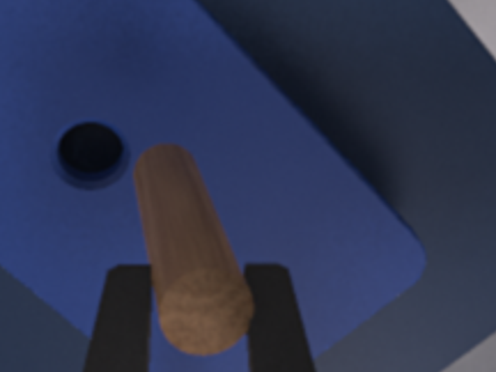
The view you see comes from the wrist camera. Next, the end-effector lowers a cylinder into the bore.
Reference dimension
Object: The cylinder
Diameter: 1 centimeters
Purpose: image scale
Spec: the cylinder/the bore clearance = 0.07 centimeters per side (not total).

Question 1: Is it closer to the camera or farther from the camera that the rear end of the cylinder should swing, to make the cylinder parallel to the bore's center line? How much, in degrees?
Farther, 7.9°

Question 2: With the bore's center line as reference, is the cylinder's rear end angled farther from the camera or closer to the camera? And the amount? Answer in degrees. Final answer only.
Closer, 7.9°

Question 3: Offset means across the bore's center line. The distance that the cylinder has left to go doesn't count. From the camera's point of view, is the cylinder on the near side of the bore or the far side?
The near side.

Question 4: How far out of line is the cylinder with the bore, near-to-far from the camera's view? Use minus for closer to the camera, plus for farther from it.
-3.1 mm

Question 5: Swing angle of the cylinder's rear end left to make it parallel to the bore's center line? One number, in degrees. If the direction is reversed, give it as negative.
3.2

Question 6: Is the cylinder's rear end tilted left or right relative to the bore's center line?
Right
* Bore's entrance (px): (90, 155)
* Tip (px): (165, 173)
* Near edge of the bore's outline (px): (89, 124)
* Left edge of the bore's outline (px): (56, 155)
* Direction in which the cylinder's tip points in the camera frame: [-0.14, -0.21, 0.97]
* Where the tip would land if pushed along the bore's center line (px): (162, 137)
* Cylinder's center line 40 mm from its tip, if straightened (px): (182, 350)
